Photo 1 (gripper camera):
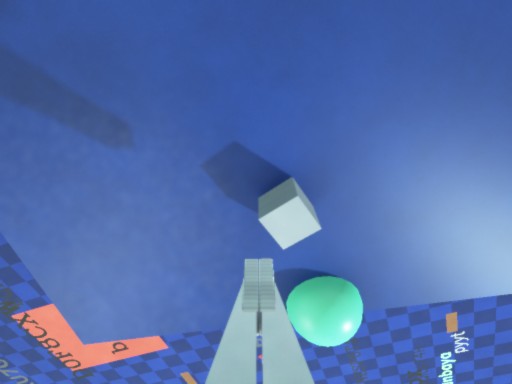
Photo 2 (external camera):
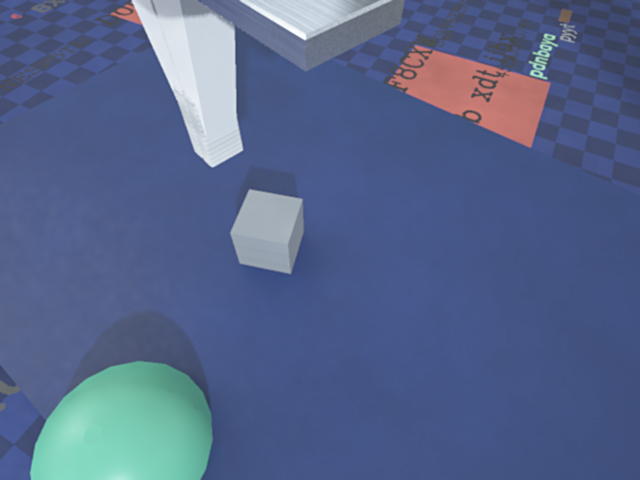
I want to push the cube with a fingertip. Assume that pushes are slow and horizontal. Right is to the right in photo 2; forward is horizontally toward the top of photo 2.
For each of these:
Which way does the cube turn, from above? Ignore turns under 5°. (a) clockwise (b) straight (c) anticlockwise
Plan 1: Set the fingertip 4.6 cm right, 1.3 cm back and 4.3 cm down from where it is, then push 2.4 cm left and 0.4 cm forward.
b
